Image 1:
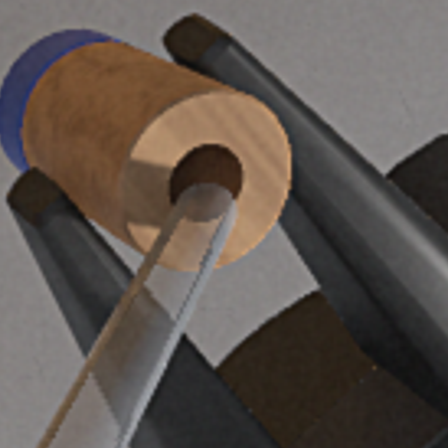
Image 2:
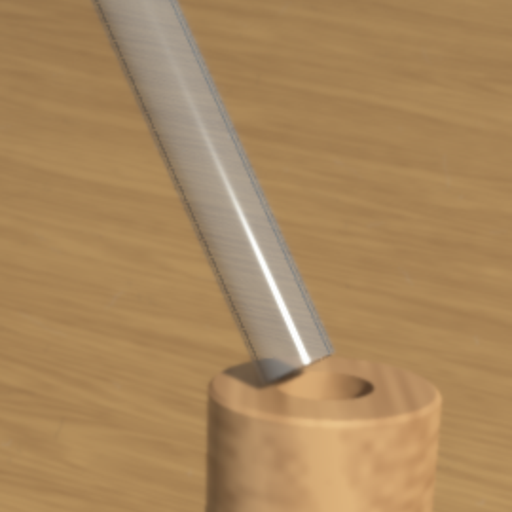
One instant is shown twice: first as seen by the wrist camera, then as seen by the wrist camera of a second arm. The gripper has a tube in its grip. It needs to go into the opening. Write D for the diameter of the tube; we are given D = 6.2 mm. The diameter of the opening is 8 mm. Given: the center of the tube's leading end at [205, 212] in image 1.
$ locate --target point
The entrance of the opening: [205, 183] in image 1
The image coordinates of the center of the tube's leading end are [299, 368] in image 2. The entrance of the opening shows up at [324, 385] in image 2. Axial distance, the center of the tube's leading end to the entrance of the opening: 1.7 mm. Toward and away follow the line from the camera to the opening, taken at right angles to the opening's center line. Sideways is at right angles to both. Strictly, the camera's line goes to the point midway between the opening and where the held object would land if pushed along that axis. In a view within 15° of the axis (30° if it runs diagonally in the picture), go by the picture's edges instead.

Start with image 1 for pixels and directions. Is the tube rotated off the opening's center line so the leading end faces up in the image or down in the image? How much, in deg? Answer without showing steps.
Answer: 19.3 degrees up
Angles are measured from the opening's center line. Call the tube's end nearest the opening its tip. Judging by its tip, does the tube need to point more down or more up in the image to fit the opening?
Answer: down
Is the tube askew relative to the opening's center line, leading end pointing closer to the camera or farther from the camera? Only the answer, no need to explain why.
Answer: farther
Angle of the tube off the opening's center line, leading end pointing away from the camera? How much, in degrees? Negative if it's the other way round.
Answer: 25.8
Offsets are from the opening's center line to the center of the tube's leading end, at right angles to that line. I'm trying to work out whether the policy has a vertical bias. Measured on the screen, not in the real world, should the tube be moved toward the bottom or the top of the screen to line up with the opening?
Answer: Top
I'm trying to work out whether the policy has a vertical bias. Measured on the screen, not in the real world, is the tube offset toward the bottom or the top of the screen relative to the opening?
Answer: Bottom
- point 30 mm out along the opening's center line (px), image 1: [342, 257]
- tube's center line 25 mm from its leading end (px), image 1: [160, 298]
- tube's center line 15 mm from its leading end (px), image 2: [220, 193]
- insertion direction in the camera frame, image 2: [-0.03, 0.95, 0.30]
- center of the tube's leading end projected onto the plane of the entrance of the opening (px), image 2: [298, 390]
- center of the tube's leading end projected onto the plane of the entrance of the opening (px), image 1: [199, 208]
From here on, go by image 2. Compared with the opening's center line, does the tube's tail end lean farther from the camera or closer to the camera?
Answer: farther
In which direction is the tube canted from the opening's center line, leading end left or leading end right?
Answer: right
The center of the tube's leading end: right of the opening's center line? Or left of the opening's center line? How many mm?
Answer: 2.0 mm left
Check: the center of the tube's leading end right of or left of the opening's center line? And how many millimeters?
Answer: 2.0 mm left
